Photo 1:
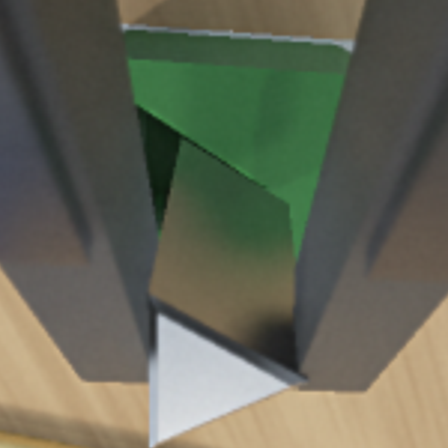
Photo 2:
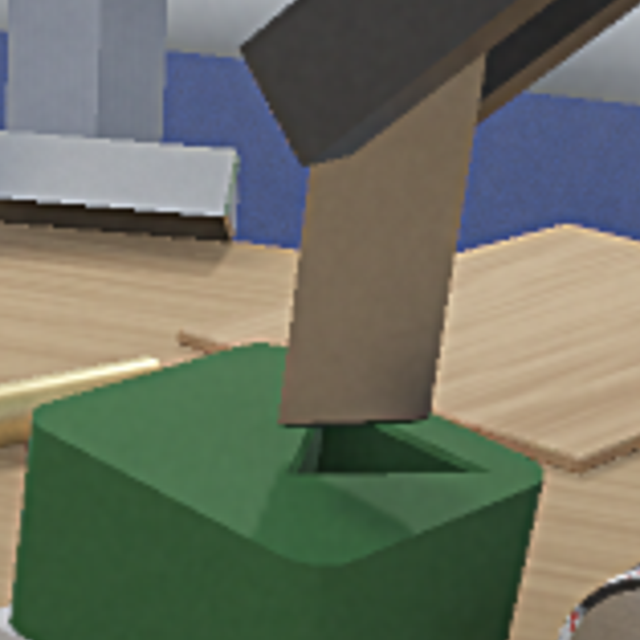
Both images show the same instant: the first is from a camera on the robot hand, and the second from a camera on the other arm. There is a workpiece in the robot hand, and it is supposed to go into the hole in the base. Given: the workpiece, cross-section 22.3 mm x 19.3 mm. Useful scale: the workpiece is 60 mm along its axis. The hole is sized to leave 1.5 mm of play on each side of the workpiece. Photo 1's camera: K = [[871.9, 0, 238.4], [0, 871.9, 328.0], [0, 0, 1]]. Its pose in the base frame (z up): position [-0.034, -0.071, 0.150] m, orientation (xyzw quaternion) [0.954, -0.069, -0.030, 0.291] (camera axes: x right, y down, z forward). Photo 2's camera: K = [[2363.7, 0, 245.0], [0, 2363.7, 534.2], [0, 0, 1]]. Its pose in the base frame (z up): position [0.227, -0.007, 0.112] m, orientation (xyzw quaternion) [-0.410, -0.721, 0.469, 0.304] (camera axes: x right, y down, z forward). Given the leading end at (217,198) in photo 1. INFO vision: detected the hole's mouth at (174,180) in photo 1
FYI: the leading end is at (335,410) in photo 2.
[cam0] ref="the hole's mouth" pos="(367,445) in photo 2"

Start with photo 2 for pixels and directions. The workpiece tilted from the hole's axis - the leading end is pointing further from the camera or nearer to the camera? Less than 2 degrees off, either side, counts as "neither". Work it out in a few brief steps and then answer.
Leading end at (335,410)
30 mm back along its center line: (364,200)
If it were straight, that would be at (372,202)
The difference has a component of 1.5 px further from the camera
At about 2.37 px/mm, that's 1.5 / 2.37 = 0.6 mm
Its tail end leans asin(0.6 / 30) = 1° that way, so its leading end points nearer to the camera
So: neither
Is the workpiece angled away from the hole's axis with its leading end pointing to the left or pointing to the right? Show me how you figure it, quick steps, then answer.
Leading end at (335,410)
30 mm back along its center line: (364,200)
If it were straight, that would be at (372,202)
The difference has a component of 8.2 px to the left
At about 7.63 px/mm, that's 8.2 / 7.63 = 1.1 mm
Its tail end leans asin(1.1 / 30) = 2° that way, so its leading end points to the right
So: right
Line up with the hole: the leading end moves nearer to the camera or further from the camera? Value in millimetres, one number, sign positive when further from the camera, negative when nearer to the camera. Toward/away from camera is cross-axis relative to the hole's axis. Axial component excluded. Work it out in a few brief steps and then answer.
Photo 2: leading end at (335,410), hole at (367,445)
Photo 1: leading end at (217,198), hole at (174,180)
Let g be the gap along the axis, d the offset away from photo 2's camera, and s the offset to the right in photo 2
s ≈ -5.2 mm
In photo 2 it looks 3.9 mm out along the axis: 0.92 g + 0.4 d = 3.9
In photo 1 it looks 8.3 mm across the axis (right is positive): -0.69 d - 0.72 s = 8.3
Solving: g = 7.1 mm, d = -6.6 mm
So: 6.6
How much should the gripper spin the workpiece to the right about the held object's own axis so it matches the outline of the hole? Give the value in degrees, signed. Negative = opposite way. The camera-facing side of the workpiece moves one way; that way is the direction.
-1
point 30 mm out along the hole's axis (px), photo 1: (159,238)
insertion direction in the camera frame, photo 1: [0.01, -0.46, 0.89]
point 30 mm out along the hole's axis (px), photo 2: (404,244)
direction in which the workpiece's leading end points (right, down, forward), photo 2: [-0.11, 0.90, 0.42]
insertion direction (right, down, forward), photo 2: [-0.14, 0.88, 0.44]
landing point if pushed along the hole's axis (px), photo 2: (327,457)
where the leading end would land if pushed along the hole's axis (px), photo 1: (218,185)
